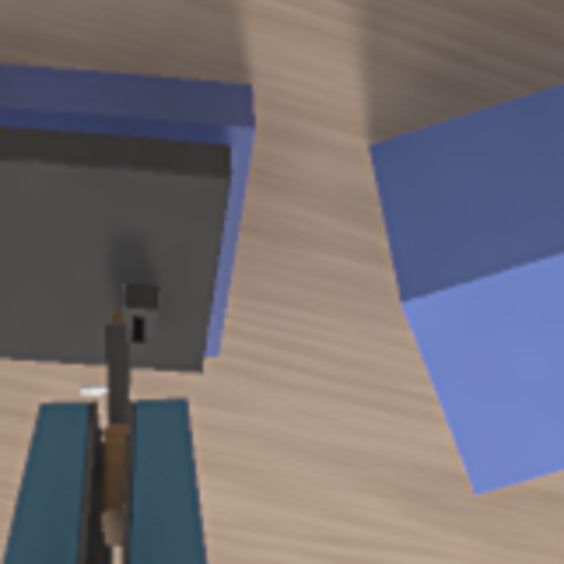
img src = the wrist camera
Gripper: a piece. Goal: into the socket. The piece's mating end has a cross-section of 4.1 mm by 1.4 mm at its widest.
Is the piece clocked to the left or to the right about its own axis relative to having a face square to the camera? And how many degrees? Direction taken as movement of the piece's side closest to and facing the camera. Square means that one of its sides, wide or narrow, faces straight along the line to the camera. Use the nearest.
Can't tell exactly from this view: somewhere between 10° left and 24° right. I'd look again from closer, or from another side.
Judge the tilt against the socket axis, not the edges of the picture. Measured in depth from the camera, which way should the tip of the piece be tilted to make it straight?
Toward the camera
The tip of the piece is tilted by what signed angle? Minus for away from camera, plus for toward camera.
-2°
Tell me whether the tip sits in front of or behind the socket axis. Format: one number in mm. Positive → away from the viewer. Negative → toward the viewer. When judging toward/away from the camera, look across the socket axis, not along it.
-5.3
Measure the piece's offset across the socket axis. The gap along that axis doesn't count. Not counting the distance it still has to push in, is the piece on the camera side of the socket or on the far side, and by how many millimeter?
On the camera side, 5.3 mm.
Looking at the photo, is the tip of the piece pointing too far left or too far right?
It's pointing too far left.
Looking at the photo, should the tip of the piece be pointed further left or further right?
It should be pointed further right.
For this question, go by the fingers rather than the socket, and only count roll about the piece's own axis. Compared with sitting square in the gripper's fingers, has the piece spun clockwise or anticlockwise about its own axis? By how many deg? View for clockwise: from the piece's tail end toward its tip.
Hard to tell from this view: somewhere between 28° clockwise and 6° anticlockwise. I'd look again from closer, or from another side.
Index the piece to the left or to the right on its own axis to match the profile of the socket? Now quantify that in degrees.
Hard to tell from this view: somewhere between 5° left and 29° right. A closer look or another angle would help.
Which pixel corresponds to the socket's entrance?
[138, 330]
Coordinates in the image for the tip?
[118, 322]
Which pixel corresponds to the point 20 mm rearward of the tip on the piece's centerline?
[117, 434]
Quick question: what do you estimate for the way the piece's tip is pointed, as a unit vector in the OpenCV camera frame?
[-0.08, -0.69, 0.72]
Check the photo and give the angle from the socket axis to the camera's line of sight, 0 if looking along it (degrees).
40
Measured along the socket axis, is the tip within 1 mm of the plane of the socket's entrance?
no
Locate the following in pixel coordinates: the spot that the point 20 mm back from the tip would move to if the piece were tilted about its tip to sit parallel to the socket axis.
[110, 438]
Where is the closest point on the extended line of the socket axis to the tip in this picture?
[137, 355]
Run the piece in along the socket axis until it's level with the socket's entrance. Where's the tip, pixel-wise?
[120, 297]
